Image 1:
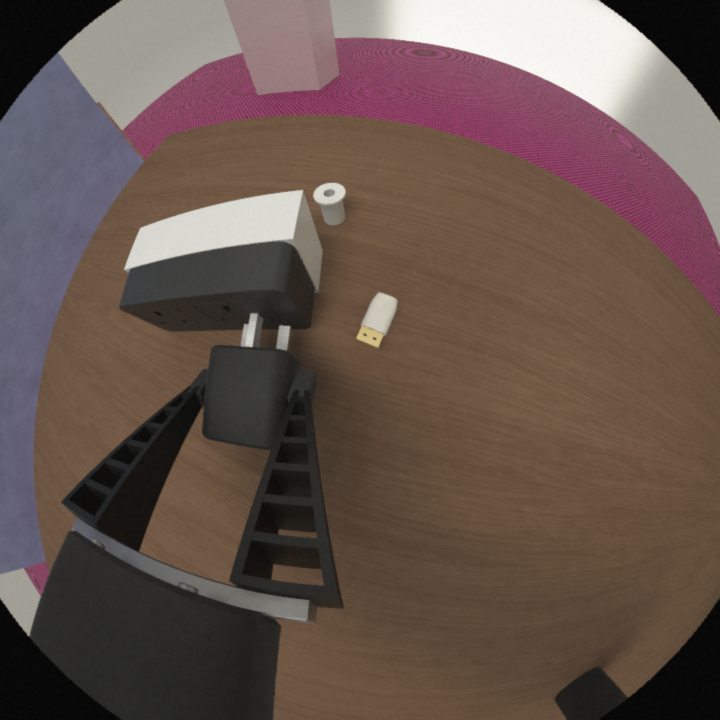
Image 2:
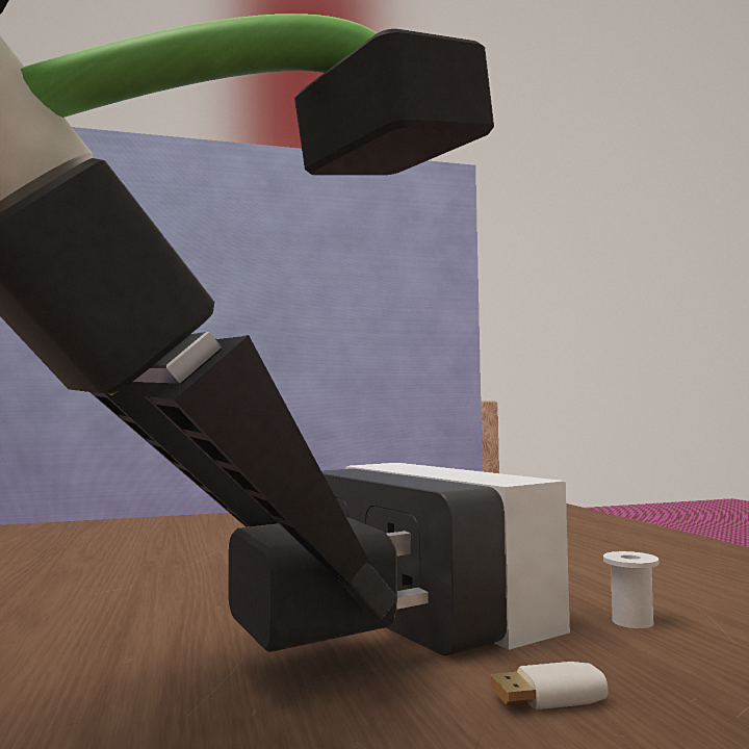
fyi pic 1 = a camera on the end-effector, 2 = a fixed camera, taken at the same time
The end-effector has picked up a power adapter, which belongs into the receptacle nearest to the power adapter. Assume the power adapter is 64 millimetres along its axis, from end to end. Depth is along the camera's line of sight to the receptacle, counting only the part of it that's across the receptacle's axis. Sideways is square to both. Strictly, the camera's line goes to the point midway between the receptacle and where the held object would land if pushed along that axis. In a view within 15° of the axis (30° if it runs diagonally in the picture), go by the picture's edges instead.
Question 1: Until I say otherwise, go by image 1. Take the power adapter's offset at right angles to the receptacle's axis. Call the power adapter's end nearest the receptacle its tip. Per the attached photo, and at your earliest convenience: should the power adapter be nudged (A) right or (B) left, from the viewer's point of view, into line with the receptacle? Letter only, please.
B

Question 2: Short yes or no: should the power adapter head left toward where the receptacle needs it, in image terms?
Yes

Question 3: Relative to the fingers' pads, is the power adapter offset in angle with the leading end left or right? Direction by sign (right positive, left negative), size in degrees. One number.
4

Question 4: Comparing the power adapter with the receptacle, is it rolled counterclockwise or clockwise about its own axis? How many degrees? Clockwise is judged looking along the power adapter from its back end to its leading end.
Clockwise, 3°

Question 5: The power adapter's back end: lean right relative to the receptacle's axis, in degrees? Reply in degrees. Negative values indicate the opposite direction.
-2

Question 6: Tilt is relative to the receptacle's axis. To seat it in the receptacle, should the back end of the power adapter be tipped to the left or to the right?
right

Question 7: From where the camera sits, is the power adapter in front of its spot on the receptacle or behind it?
in front

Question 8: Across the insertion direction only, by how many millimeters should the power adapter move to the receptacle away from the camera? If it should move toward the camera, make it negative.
+9 mm

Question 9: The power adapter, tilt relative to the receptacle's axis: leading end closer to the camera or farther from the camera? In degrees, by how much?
Closer, 1°

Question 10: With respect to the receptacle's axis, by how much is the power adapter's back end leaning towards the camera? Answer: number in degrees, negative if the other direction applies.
-1
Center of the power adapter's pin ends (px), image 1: (262, 319)
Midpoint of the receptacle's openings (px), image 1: (234, 313)
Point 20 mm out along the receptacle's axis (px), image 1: (229, 348)
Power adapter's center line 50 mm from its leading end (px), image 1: (250, 414)
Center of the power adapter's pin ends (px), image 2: (408, 561)
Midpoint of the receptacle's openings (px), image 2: (391, 552)
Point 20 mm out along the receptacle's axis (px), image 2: (349, 558)
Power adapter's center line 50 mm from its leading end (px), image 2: (287, 580)
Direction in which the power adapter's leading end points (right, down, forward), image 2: [0.86, 0.01, 0.50]
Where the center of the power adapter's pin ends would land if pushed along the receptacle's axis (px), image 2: (417, 560)
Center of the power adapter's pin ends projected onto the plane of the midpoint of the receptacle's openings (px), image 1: (263, 312)
